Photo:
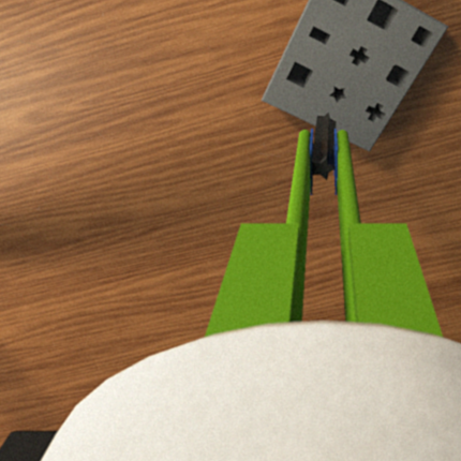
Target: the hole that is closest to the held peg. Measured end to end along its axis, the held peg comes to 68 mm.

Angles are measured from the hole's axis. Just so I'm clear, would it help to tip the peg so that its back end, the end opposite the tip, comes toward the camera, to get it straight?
No

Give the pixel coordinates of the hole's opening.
[338, 94]

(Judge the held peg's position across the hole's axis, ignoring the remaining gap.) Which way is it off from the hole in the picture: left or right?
Left

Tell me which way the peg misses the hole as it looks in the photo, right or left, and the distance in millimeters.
Left, 9.5 millimeters

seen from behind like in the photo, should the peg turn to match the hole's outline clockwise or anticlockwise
clockwise

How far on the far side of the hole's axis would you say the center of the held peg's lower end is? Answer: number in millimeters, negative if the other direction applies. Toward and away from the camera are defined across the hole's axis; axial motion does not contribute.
-2.8

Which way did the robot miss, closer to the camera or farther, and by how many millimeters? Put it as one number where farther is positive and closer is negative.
-2.8 mm

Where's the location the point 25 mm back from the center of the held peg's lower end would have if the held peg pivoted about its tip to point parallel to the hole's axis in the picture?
[325, 138]

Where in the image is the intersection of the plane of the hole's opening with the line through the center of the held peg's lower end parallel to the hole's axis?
[325, 91]

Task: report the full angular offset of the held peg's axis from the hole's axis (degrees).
5

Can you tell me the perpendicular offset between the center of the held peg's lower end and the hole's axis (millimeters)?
9.8
